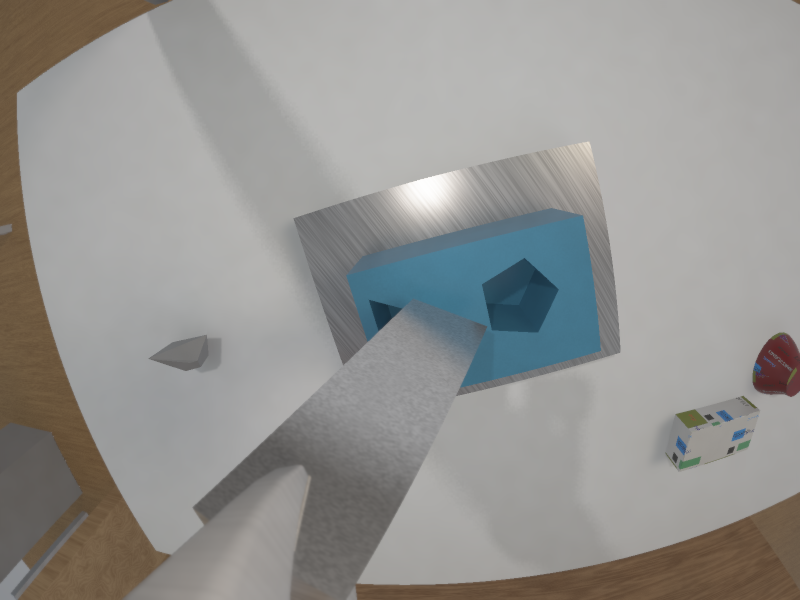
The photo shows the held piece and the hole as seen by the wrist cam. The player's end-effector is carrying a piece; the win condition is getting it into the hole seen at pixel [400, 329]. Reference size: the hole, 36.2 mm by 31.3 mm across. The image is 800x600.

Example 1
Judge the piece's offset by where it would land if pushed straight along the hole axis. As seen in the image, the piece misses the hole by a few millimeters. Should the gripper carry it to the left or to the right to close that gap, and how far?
To the left, 20.2 mm
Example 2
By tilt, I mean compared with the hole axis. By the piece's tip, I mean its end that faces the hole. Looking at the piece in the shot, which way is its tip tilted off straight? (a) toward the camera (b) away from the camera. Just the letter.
a
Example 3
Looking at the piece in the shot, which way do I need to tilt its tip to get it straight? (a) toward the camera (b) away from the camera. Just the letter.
b
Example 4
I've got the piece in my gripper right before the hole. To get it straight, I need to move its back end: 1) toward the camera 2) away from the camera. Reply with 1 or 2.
1
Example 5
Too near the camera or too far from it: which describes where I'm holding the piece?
Too near the camera.
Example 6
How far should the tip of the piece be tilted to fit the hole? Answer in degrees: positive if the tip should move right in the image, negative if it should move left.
-17°
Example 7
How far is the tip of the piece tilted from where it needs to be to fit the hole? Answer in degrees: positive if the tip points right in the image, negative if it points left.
+17°
